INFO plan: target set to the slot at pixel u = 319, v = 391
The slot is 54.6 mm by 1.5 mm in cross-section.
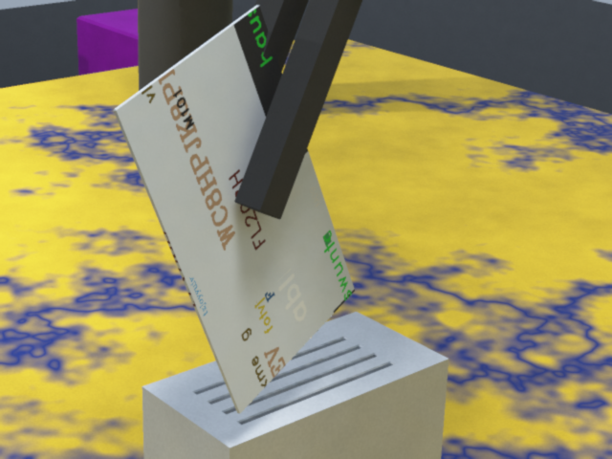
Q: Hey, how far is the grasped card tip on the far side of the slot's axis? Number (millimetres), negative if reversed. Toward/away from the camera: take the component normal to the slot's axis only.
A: -5.7

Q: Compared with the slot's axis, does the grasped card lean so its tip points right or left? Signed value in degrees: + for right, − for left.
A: 18

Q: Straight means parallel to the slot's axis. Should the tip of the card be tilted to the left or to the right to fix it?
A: The tip should be tilted to the left.

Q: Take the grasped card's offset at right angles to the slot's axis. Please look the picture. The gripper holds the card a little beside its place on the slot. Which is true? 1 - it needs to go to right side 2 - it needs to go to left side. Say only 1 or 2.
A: 1

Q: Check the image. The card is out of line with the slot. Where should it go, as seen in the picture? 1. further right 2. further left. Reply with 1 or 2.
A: 1

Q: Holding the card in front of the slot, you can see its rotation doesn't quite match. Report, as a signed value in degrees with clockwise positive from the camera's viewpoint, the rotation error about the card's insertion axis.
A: -13 degrees

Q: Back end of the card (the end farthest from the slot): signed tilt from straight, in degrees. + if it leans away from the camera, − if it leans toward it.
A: -7°

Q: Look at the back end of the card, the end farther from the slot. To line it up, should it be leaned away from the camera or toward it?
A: Away
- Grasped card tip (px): [299, 349]
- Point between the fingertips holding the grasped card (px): [233, 202]
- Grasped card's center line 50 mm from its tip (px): [239, 186]
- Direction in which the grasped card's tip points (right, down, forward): [0.30, 0.84, 0.45]
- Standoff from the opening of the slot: 15.5 mm
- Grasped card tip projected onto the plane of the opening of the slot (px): [297, 401]
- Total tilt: 20°
